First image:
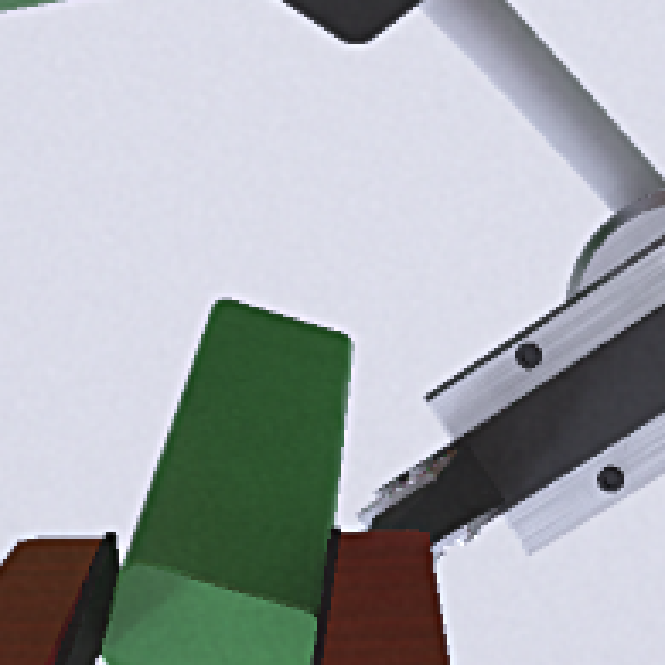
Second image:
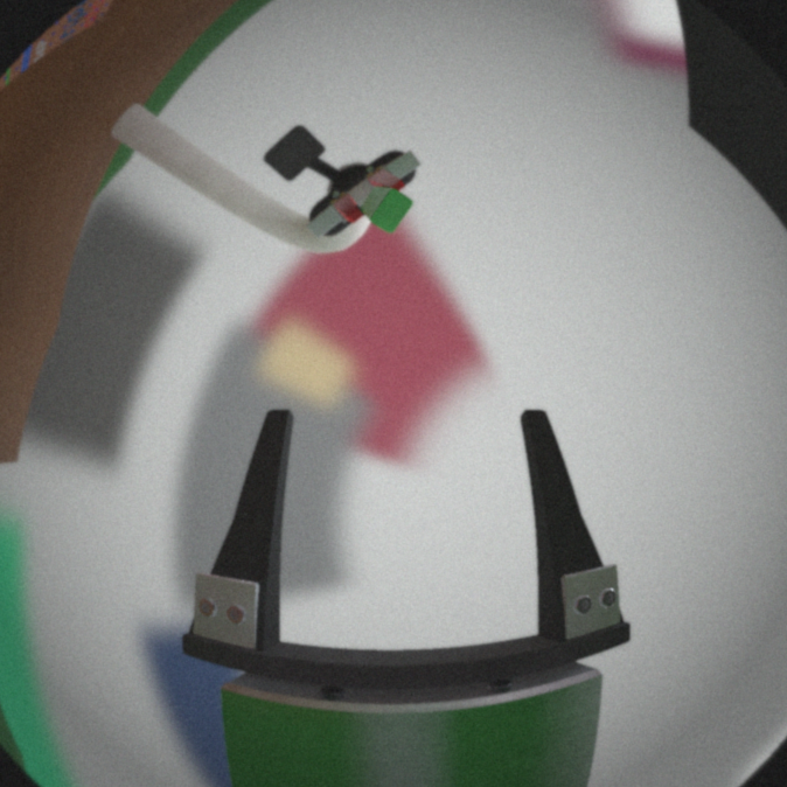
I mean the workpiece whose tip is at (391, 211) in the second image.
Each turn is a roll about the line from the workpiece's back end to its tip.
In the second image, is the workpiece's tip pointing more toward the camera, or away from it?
Toward

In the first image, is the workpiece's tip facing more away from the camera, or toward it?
Away

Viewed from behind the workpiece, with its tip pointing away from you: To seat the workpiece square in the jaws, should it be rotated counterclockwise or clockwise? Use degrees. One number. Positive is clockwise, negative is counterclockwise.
-20

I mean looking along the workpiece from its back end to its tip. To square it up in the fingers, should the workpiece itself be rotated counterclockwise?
Yes

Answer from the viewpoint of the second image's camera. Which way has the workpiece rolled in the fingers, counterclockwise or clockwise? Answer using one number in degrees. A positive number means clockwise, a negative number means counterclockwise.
-20
